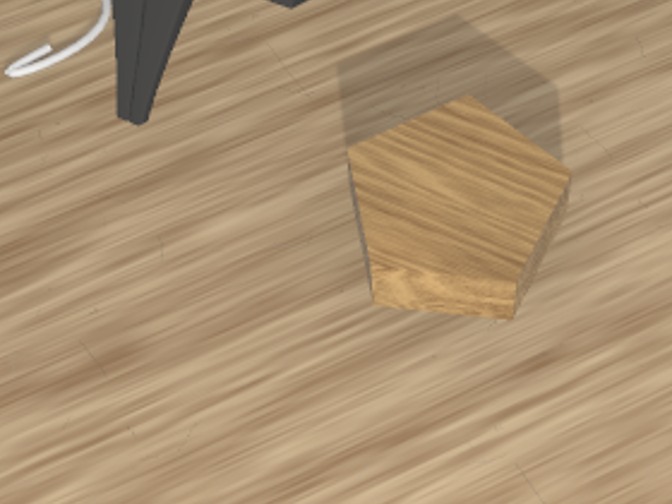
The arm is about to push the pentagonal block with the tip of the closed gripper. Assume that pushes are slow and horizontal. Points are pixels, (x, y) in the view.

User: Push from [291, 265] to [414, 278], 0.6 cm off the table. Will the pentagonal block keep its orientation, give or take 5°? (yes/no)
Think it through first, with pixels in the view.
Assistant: In the view, it goes mostly right.
The center of mass is at [454, 211]. Projected to the push's height, it's at [454, 222].
The push's line passes below the center of mass.
Pushing right, below the center of mass, turns it counterclockwise.
Answer: no
